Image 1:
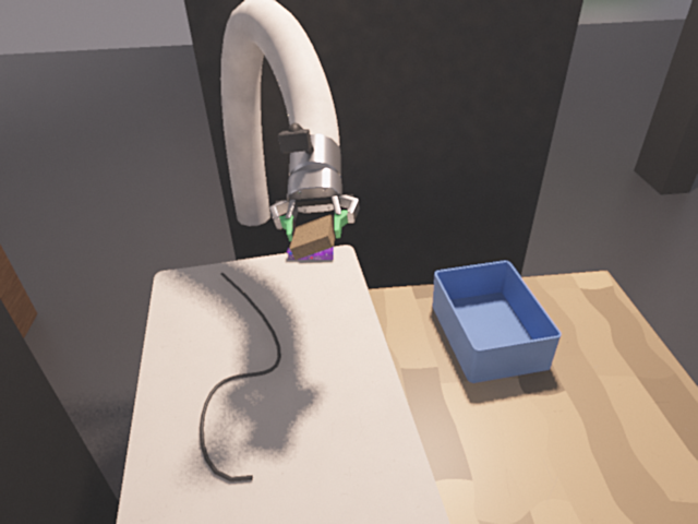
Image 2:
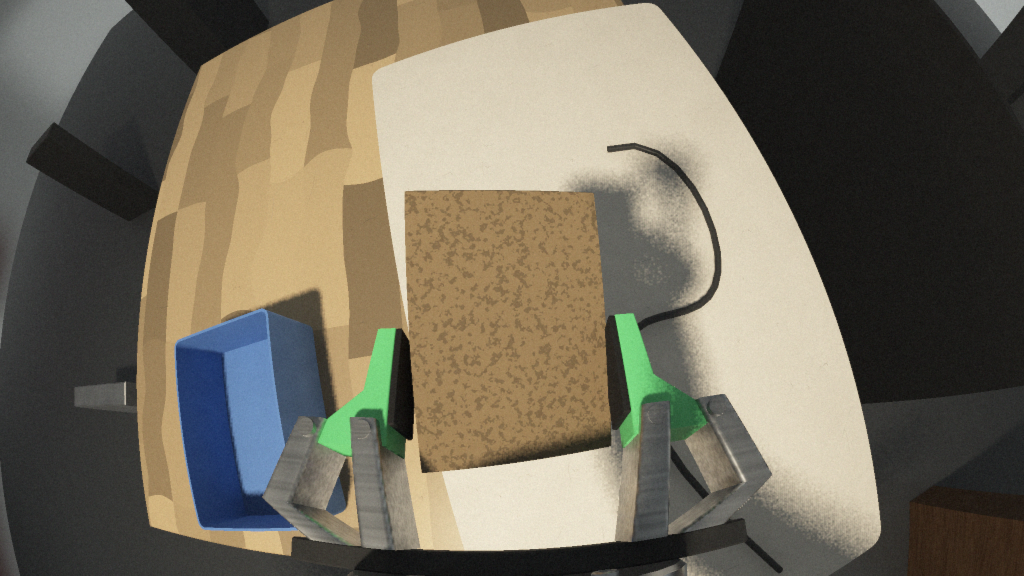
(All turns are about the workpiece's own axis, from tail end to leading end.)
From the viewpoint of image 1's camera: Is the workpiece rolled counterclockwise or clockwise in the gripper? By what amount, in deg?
Counterclockwise, 15.3°
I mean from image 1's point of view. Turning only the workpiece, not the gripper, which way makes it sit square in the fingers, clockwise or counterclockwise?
Clockwise
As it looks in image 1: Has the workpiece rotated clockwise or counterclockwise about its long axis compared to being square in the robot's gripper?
Counterclockwise
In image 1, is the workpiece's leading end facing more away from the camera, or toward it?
Toward
